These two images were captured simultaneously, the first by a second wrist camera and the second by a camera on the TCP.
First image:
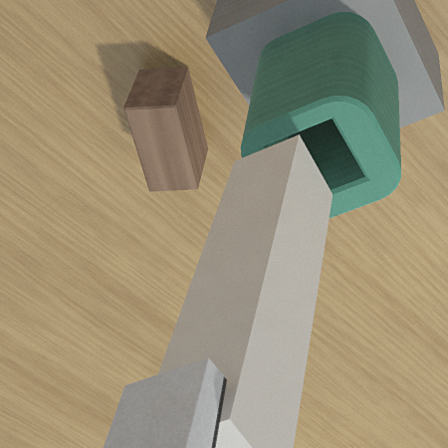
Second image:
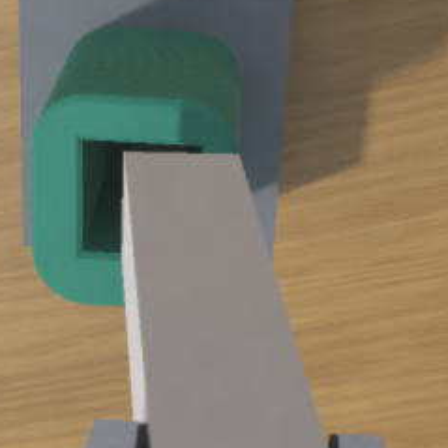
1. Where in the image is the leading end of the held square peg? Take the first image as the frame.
(284, 178)

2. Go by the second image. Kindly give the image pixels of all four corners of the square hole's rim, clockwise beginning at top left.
(81, 140), (202, 147), (196, 260), (81, 253)

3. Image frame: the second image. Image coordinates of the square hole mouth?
(140, 201)

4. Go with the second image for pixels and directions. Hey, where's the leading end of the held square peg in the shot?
(179, 207)

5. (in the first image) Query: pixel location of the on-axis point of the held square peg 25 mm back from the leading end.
(270, 232)

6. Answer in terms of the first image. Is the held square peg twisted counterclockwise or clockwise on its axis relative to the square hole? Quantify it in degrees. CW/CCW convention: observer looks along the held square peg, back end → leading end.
0°

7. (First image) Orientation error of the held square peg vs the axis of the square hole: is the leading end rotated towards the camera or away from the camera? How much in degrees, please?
6° away

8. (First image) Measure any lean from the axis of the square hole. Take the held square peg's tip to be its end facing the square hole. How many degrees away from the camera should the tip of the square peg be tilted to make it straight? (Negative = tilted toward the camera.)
-6°

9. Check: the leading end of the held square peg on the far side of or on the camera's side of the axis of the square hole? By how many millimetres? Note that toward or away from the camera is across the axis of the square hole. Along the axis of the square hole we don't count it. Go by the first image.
4 mm to the camera's side

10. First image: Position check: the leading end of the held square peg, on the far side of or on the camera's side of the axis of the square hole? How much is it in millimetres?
4 mm to the camera's side

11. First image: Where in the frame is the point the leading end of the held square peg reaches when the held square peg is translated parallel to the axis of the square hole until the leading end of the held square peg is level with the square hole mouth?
(288, 148)

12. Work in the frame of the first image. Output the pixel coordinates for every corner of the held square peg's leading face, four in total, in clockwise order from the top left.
(234, 161), (299, 134), (332, 194), (270, 218)

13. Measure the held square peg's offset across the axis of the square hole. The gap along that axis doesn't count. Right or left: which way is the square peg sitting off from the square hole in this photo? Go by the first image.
left

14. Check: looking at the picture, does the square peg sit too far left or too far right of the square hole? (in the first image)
Too far left

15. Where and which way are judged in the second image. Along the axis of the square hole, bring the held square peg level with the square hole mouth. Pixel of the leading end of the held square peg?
(183, 180)

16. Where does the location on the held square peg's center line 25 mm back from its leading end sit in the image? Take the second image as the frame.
(190, 270)

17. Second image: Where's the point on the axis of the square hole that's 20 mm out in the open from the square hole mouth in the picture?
(131, 245)

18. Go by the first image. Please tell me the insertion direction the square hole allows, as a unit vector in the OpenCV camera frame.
[-0.01, -0.69, 0.73]

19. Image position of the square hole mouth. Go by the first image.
(315, 163)

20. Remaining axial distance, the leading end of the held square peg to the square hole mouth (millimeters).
13 mm

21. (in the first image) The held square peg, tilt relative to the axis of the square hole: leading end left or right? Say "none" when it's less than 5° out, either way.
none

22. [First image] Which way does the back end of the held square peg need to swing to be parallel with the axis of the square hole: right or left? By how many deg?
3° right

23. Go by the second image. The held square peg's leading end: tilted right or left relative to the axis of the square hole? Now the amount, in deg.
7° left

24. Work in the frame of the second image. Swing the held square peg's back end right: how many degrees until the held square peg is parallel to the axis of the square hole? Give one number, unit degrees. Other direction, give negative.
-7
